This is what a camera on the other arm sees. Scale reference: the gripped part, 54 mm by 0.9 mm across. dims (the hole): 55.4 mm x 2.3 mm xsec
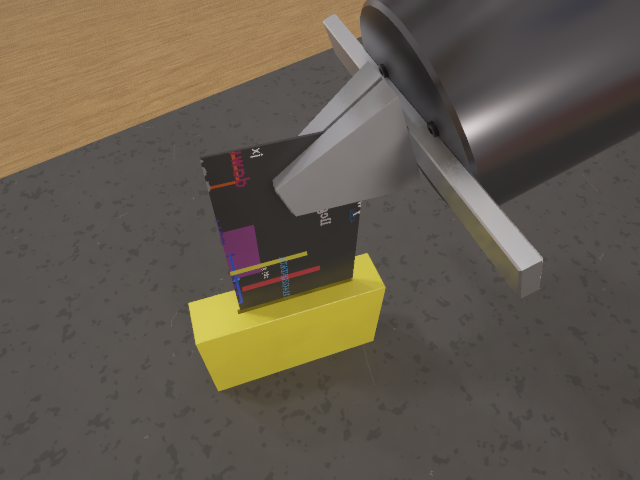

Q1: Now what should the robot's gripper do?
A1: It's lined up and straight, so slide it straight in.

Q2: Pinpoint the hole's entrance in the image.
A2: x=296, y=294

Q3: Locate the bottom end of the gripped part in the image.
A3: x=297, y=292

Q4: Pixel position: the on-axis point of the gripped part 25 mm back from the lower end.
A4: x=295, y=259

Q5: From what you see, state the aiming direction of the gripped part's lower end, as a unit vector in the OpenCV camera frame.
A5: [0.00, 0.64, 0.77]

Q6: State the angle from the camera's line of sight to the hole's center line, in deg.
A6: 32

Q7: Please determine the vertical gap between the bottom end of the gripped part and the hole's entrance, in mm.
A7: 1.0

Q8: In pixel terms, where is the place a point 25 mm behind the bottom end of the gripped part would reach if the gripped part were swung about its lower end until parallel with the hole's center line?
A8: x=295, y=260

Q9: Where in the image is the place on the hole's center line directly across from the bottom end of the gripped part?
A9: x=296, y=293

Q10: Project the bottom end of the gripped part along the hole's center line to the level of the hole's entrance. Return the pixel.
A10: x=297, y=294
